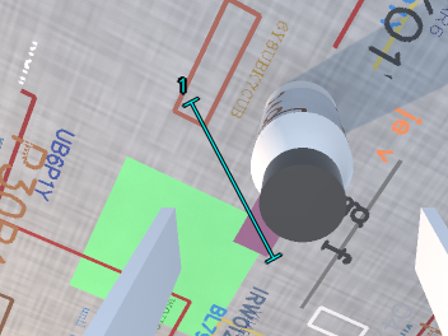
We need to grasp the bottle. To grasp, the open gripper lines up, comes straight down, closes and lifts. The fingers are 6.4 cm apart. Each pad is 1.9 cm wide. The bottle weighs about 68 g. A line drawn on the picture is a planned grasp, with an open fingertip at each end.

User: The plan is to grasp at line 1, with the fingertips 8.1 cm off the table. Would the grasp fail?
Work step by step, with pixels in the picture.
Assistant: Open fingertips: [191, 102] and [273, 258]
Way in: clear.
The fingers overlap it by 1.0 cm from their tips.
They only catch its edge, so the first finger pushes it aside.
Answer: Yes.
